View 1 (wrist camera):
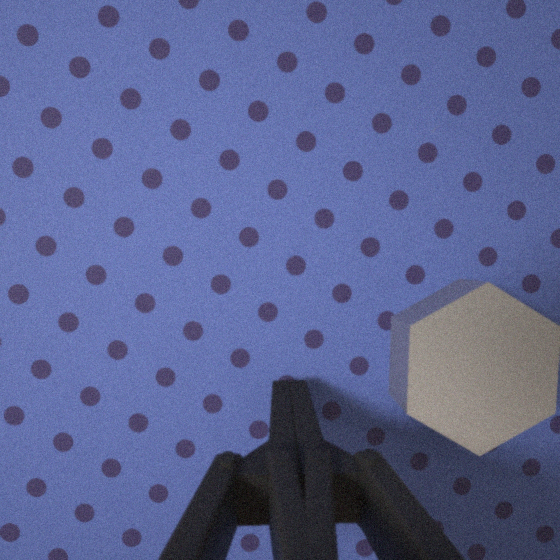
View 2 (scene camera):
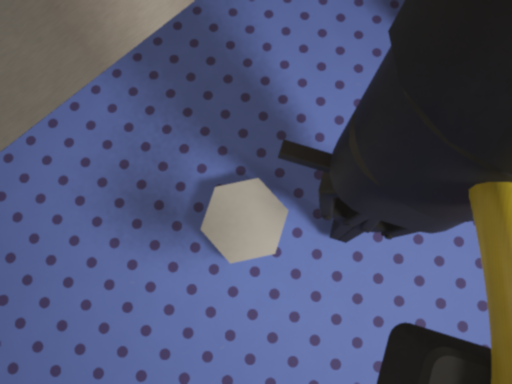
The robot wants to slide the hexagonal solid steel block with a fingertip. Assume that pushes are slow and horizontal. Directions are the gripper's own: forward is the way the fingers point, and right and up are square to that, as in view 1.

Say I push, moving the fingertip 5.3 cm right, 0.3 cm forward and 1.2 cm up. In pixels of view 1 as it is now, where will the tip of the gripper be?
(418, 369)

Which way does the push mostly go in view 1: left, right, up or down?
right

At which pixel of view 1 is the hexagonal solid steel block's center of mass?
(468, 362)

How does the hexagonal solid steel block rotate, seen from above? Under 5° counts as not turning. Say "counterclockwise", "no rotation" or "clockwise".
no rotation

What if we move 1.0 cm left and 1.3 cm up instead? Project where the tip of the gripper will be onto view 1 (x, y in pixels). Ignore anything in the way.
(263, 370)
